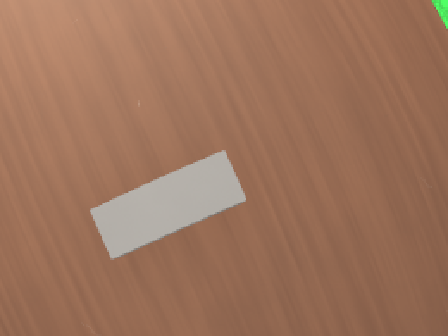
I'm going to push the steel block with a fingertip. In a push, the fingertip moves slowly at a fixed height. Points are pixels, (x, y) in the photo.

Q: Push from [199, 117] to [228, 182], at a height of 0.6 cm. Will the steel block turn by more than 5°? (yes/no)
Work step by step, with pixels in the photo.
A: In the photo, it goes mostly down.
The center of mass is at [168, 205].
The push's line passes right of the center of mass.
Pushing down, right of the center of mass, turns it clockwise.
Answer: yes
